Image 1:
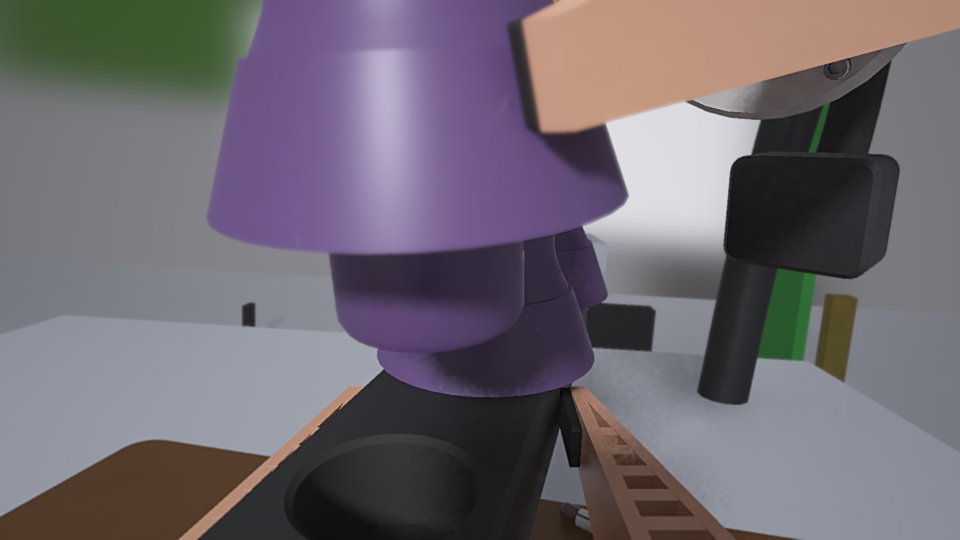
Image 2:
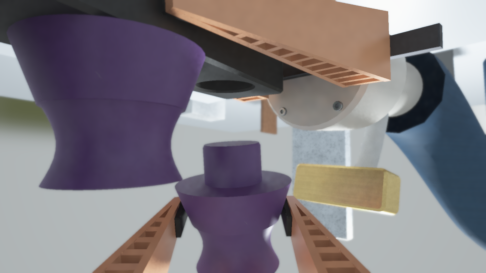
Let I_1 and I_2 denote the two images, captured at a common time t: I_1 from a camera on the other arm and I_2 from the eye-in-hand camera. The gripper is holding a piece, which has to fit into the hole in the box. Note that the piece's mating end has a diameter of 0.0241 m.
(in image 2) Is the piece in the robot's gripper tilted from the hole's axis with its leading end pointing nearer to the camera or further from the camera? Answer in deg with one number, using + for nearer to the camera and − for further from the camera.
+6
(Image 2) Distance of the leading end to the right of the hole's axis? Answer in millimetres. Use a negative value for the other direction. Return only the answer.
+3.0
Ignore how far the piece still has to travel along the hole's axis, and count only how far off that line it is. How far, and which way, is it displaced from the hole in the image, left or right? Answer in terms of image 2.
3.0 mm right
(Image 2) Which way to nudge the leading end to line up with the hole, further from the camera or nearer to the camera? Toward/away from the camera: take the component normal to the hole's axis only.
Further
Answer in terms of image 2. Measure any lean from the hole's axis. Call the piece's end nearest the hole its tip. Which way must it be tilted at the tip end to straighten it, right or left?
right
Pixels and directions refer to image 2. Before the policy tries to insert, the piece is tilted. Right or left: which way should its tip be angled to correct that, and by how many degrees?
Right, 3 degrees
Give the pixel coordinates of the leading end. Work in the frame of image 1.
(432, 311)
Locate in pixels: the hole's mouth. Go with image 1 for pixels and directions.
(387, 484)
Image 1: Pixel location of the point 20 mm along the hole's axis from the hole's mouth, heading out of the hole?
(383, 348)
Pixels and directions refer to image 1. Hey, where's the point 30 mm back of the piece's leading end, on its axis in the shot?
(415, 68)
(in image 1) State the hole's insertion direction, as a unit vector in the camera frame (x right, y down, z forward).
[-0.01, 0.97, 0.24]
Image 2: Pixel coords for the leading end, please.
(231, 143)
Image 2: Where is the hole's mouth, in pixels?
(224, 87)
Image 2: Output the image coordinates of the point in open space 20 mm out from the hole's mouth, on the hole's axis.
(224, 132)
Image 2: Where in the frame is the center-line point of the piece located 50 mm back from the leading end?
(237, 259)
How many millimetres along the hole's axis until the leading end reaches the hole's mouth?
24.7 mm
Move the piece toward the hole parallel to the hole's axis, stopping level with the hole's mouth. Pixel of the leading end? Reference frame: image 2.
(231, 84)
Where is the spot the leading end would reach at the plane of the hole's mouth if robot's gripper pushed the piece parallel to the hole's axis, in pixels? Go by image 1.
(433, 478)
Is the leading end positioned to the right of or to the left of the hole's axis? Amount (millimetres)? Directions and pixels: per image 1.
Right, 6.4 mm
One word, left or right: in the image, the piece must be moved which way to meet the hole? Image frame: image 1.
left
